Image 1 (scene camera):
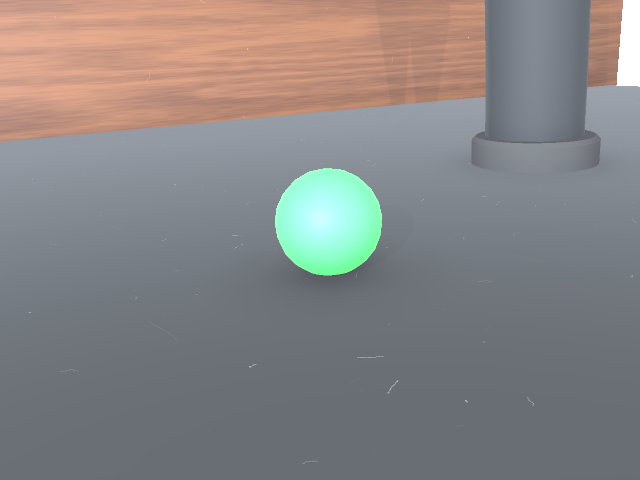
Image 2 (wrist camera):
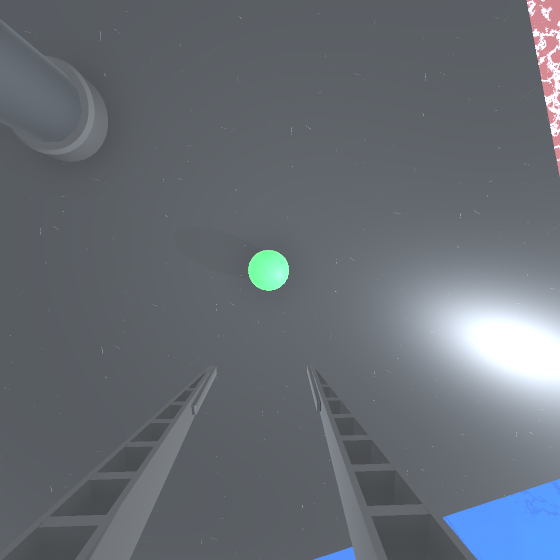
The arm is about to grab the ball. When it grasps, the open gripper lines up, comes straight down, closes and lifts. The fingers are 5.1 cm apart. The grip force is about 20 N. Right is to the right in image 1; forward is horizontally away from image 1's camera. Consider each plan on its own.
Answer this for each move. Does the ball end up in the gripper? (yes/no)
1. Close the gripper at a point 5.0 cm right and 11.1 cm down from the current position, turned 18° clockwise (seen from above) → yes
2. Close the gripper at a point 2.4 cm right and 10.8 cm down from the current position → no
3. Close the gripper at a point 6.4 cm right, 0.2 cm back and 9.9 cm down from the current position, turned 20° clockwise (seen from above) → no
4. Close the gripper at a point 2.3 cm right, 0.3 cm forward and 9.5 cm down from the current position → no
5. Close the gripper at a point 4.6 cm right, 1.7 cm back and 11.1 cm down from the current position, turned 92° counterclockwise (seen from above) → no
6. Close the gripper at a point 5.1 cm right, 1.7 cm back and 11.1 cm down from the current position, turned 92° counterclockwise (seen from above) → no
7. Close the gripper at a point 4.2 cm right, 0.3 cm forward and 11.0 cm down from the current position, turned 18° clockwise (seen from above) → yes
